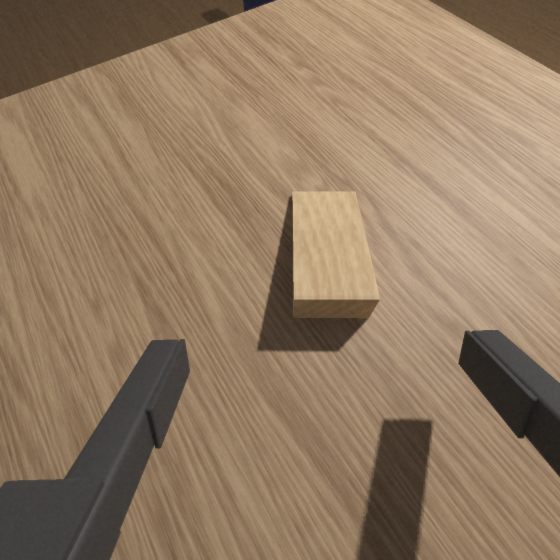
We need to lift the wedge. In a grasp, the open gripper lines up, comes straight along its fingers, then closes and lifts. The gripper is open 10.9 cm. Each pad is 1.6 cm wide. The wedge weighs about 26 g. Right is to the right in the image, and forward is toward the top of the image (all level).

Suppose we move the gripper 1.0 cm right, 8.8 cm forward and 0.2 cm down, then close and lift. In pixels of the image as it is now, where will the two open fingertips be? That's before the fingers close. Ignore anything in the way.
(228, 190) and (436, 183)

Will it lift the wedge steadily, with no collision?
No
